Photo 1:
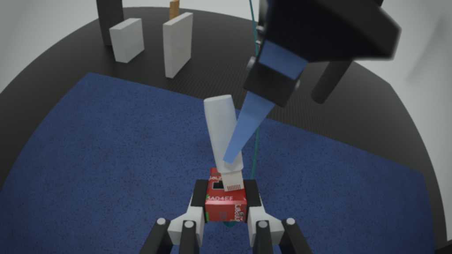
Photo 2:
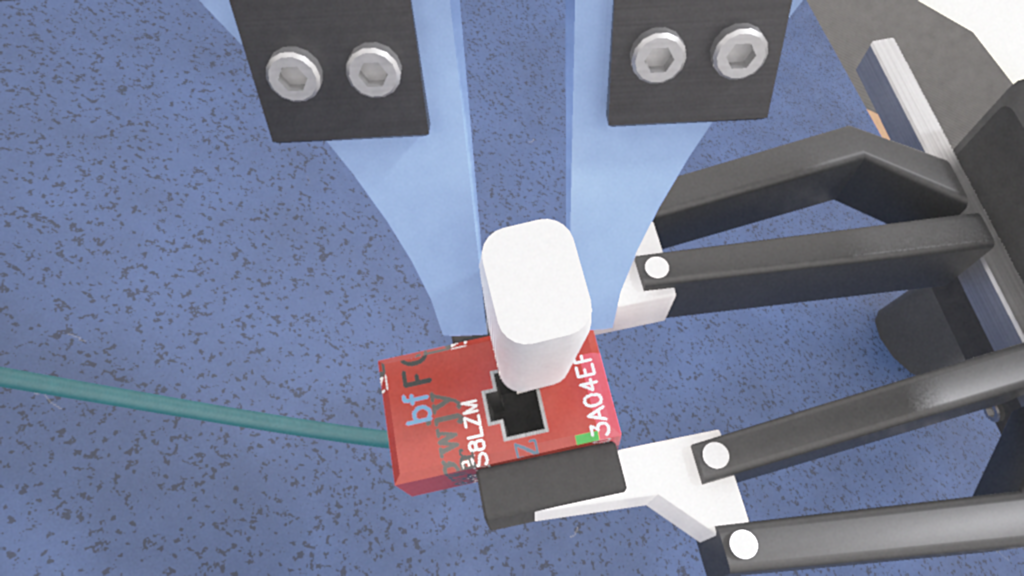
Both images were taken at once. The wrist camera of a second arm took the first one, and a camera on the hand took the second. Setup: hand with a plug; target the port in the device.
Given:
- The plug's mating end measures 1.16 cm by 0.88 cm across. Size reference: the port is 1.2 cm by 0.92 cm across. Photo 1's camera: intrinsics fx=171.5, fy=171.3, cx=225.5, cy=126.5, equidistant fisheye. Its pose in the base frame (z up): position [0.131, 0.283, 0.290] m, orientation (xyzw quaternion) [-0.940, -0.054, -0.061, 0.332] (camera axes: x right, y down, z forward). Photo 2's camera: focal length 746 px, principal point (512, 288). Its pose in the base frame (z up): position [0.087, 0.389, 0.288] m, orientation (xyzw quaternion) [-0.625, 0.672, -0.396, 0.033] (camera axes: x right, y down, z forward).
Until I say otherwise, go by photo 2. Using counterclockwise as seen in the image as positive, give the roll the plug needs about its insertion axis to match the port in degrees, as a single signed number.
-2
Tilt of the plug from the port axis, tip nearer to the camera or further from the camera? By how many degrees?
10° further
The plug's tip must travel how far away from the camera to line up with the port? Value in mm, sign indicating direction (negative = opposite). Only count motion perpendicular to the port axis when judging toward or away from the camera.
-7.0
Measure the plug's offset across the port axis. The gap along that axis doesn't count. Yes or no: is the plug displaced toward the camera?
No
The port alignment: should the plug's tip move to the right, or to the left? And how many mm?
3.3 mm left
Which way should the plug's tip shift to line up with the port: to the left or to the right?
Left
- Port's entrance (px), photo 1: (222, 185)
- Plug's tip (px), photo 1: (234, 186)
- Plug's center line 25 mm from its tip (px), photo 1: (227, 152)
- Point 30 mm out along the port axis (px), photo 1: (222, 142)
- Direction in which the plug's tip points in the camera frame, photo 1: [0.16, 0.93, 0.33]
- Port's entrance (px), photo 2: (518, 400)
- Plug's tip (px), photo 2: (526, 358)
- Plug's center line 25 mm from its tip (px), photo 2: (529, 332)
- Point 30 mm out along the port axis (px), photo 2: (502, 347)
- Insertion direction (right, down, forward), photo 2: [0.09, 0.39, 0.92]
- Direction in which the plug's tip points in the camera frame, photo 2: [0.00, 0.25, 0.97]
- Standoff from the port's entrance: 1.2 mm
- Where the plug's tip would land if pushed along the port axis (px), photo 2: (527, 360)
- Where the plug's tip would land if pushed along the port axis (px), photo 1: (233, 188)
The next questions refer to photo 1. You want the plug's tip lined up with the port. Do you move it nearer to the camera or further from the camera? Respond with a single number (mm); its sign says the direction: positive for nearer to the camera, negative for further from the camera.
-2.9
